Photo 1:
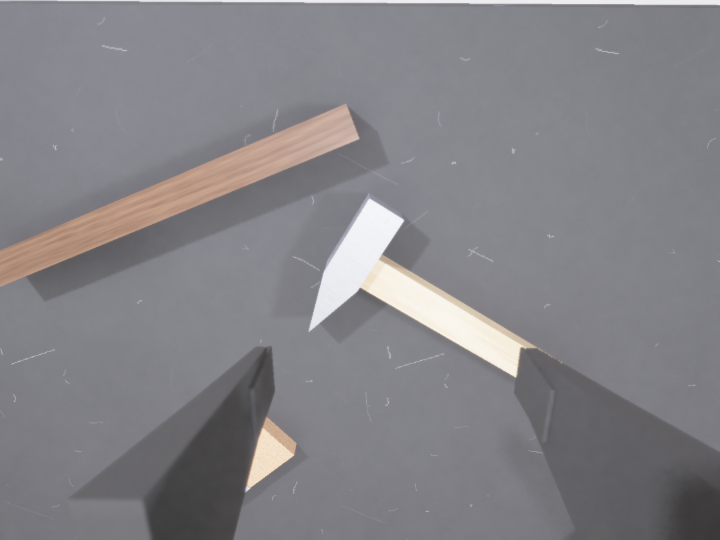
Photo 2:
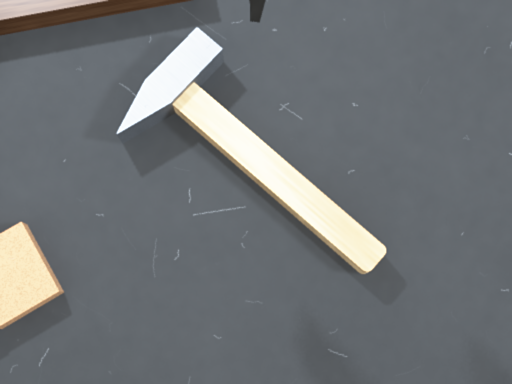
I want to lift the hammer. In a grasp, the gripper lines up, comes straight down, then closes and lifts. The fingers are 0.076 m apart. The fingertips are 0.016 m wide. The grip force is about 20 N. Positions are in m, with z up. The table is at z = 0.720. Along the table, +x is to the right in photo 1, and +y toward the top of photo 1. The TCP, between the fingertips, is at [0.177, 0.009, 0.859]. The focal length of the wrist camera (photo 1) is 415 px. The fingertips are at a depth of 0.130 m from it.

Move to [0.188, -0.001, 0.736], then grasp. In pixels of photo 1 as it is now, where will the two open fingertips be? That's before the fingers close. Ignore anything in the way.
[334, 271] and [460, 272]

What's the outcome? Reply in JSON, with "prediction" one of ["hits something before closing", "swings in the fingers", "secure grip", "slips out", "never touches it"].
{"prediction": "hits something before closing"}
